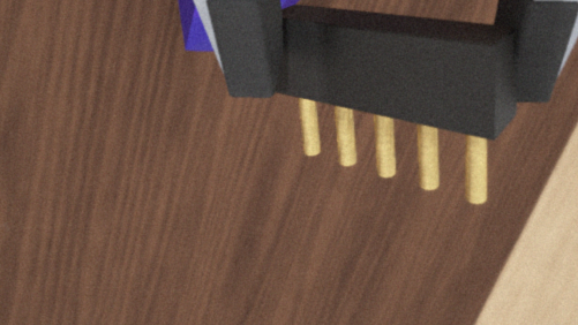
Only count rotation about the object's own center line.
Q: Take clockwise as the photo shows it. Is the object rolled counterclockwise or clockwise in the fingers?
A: clockwise
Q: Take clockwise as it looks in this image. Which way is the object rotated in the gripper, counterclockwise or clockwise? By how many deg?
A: clockwise, 31°
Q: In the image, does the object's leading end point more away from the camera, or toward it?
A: away
